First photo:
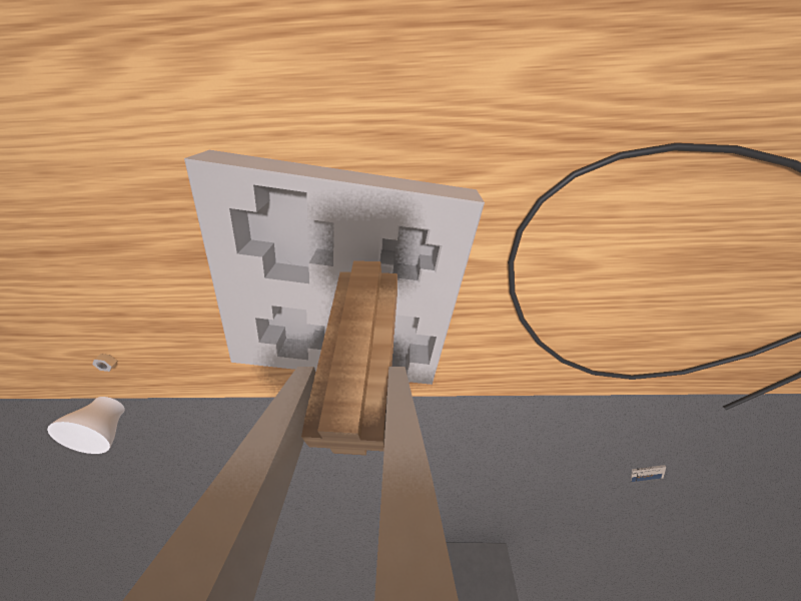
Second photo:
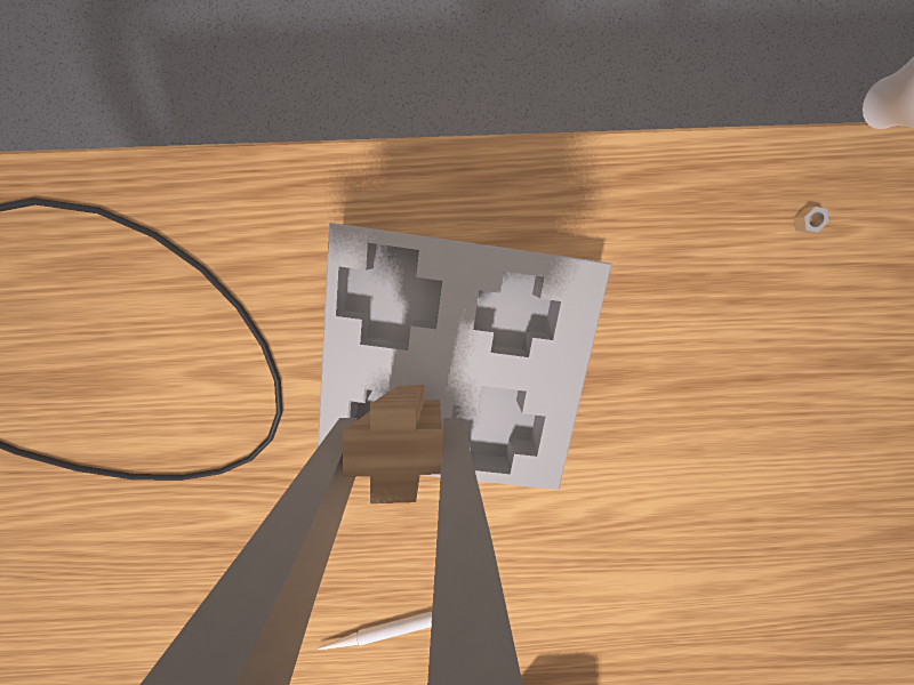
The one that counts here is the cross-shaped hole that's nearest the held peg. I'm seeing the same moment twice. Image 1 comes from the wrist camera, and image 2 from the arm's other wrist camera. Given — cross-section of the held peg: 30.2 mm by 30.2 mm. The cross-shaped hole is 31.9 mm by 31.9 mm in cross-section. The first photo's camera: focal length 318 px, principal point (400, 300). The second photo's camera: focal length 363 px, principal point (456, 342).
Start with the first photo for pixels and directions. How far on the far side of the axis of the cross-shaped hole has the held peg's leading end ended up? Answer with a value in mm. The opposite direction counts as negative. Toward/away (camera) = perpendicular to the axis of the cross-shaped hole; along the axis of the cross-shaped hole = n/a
11.1
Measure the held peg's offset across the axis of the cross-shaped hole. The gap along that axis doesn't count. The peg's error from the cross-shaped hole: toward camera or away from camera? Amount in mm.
Away from camera, 11.1 mm.
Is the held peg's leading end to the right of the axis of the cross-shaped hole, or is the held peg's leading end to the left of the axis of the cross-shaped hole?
left
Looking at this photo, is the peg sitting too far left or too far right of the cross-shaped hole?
It's sitting too far left.
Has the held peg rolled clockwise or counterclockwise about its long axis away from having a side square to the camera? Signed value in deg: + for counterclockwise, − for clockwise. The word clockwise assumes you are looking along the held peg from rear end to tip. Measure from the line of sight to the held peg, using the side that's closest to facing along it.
11.0
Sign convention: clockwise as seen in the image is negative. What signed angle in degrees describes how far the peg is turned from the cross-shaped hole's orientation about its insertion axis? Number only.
8.0
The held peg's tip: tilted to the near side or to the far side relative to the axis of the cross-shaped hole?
near side
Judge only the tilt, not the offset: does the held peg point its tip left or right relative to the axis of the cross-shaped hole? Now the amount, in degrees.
0.2° right
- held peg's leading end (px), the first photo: (369, 281)
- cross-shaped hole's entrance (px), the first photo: (409, 255)
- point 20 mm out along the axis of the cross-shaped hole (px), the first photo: (409, 273)
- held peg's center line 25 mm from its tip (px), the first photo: (363, 319)
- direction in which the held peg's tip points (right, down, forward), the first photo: [0.05, -0.78, 0.63]
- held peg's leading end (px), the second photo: (411, 413)
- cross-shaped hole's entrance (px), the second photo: (377, 417)
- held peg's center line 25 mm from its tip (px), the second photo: (408, 421)
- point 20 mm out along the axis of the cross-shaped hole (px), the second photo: (370, 434)
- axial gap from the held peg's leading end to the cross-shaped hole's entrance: 13.5 mm
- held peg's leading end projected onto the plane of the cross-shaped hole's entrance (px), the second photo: (414, 403)
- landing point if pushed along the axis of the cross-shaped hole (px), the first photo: (372, 269)
